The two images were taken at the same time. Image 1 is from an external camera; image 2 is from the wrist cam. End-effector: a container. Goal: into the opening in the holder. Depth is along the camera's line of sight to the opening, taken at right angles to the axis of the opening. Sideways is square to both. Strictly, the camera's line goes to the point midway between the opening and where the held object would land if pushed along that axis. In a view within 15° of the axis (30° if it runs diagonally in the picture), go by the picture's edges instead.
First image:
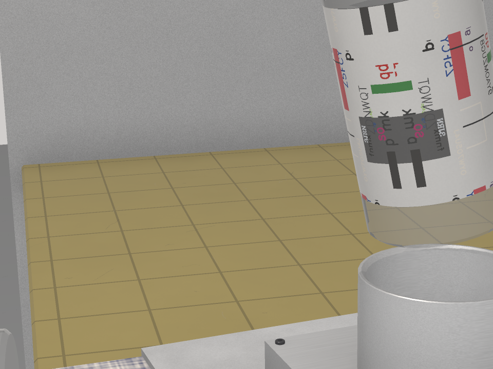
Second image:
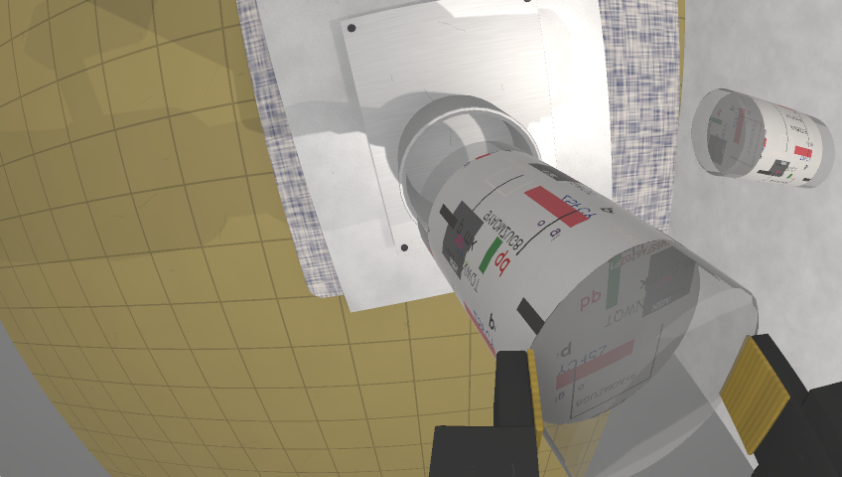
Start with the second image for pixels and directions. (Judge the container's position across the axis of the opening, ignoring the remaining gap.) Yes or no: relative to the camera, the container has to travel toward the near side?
Yes
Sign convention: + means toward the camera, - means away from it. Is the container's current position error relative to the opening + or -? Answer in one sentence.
The error is -.
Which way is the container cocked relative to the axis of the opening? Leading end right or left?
left
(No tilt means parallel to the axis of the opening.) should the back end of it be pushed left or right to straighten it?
left
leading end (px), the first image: (440,219)
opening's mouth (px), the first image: (444,270)
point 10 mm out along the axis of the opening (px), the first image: (445,248)
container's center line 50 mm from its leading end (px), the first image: (420,107)
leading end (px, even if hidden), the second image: (481,206)
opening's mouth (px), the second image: (473,180)
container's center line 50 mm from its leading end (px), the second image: (536,258)
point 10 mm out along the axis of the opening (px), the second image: (476,187)
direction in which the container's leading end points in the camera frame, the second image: [-0.27, -0.44, 0.86]
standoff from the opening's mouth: 20.9 mm
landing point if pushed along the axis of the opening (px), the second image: (473,190)
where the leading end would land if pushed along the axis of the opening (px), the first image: (439,266)
